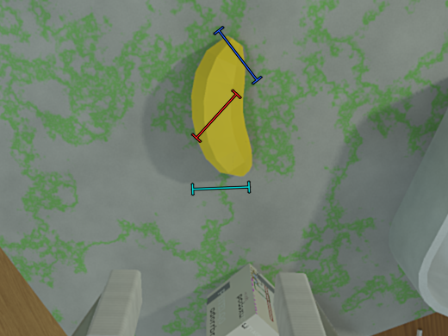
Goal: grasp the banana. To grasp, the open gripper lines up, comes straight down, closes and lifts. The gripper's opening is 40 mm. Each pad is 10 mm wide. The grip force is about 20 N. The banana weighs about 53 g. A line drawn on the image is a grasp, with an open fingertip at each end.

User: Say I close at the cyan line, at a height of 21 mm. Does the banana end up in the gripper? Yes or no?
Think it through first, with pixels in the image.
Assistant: Open fingertips: (192, 189) and (249, 187)
Way in: clear.
Between the pads: nothing. They close 6 mm to the side of it.
Answer: No
